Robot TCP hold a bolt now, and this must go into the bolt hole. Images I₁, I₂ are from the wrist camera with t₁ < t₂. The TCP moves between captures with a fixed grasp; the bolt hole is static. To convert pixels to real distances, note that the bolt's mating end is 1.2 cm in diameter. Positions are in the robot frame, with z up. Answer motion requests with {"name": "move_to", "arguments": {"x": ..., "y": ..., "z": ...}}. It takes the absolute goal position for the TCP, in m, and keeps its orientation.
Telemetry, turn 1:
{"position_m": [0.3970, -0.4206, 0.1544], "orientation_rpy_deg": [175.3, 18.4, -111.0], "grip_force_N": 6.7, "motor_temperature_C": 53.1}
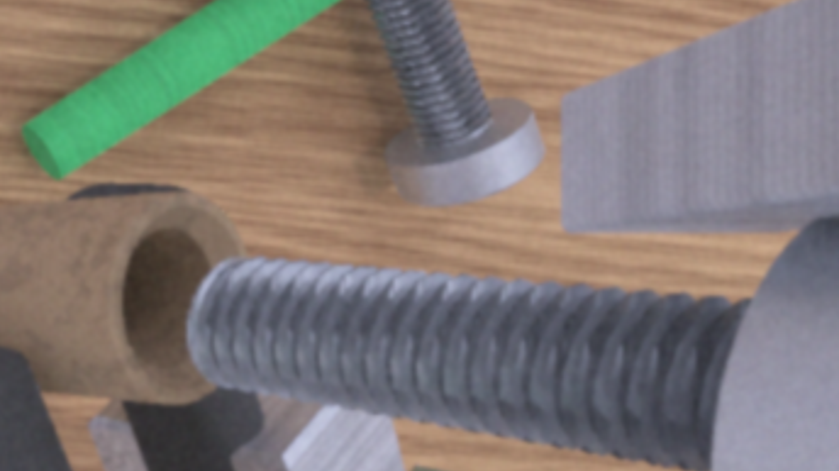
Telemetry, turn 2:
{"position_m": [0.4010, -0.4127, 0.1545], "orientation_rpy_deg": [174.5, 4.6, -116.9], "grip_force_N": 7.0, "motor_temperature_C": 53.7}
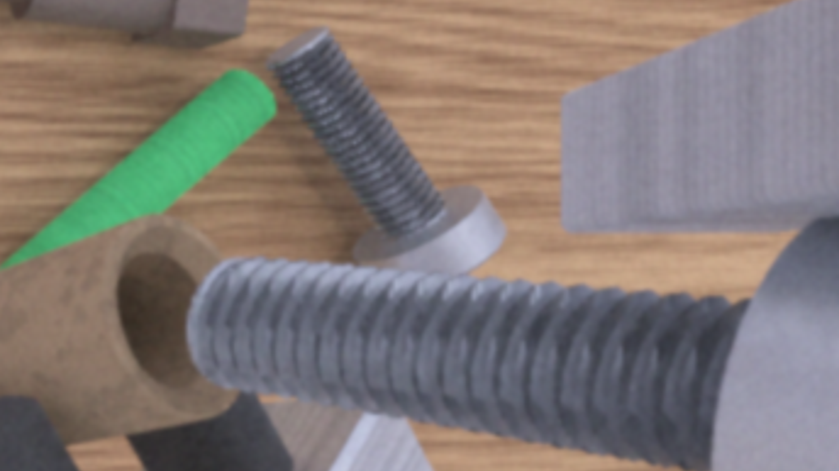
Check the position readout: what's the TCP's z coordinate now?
0.1545 m
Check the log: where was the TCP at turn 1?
[0.3970, -0.4206, 0.1544]
